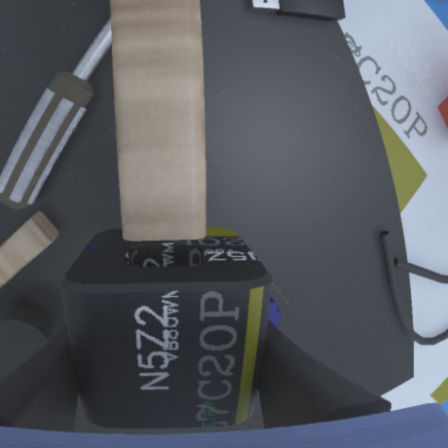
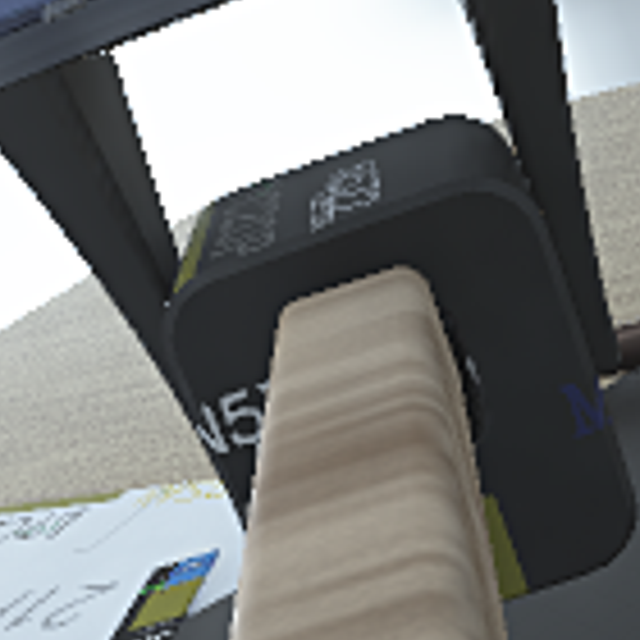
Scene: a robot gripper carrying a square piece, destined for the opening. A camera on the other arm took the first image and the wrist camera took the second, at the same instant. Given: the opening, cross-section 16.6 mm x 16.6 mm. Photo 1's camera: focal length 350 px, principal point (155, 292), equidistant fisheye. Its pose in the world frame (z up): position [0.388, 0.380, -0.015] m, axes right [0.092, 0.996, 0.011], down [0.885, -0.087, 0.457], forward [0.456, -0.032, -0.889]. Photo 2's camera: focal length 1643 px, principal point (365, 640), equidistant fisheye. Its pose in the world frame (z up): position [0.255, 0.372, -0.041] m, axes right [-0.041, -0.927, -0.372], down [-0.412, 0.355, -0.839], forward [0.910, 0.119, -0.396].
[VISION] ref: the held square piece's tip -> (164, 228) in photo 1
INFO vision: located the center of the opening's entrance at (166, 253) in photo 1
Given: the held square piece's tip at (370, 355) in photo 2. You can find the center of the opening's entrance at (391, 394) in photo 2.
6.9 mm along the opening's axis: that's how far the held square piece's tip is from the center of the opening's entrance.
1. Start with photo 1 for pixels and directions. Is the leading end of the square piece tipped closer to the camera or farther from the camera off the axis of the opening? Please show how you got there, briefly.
Leading end at (164, 228)
30 mm back along its center line: (158, 70)
If it were straight, that would be at (159, 71)
The difference has a component of 1.4 px closer to the camera
At about 1.2 px/mm, that's 1.4 / 1.2 = 1.2 mm
Its back end leans asin(1.2 / 30) = 2° that way, so its leading end points farther from the camera
=> farther

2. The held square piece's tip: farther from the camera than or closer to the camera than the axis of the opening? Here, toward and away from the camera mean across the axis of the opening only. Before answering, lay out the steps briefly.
Photo 1: leading end at (164, 228), opening at (166, 253)
Photo 2: leading end at (370, 355), opening at (391, 394)
Let g be the gap along the axis, d the offset away from photo 1's camera, and s the offset to the right in photo 1
s ≈ -0.2 mm
In photo 1 it looks 4.6 mm out along the axis: 0.96 g + 0.29 d = 4.6
In photo 2 it looks -3.9 mm out along the axis: 0.36 g + 0.9 d + 0.26 s = -3.9
Solving: g = 6.9 mm, d = -7.0 mm
=> closer
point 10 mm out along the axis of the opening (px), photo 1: (165, 207)
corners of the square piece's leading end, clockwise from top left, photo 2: (270, 309), (419, 259), (467, 400), (322, 447)
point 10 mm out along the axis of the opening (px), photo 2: (394, 431)
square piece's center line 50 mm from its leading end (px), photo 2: (375, 576)
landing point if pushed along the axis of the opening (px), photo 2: (369, 331)
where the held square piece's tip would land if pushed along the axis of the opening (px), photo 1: (165, 263)
